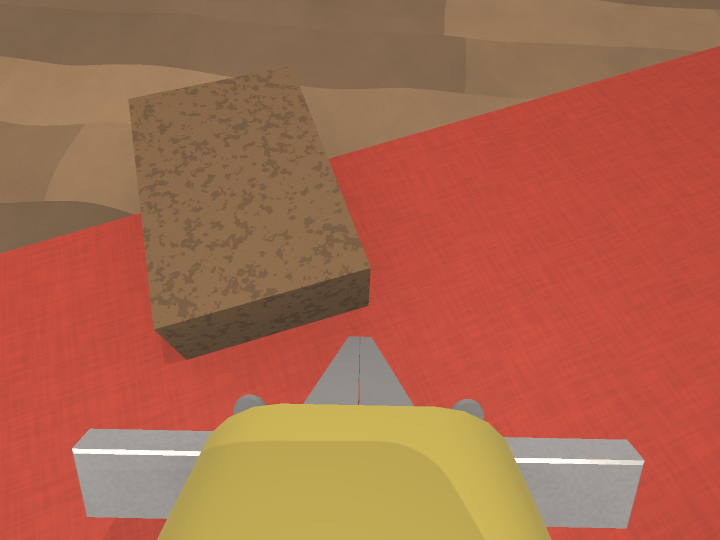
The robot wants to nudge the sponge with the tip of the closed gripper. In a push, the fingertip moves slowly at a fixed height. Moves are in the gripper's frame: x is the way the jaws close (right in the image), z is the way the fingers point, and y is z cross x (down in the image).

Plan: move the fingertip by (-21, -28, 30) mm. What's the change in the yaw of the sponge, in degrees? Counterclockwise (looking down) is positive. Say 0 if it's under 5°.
7

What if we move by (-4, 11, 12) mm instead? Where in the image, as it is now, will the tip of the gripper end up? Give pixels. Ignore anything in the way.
(347, 359)

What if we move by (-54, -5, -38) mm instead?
(74, 411)

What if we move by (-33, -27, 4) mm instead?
(236, 244)
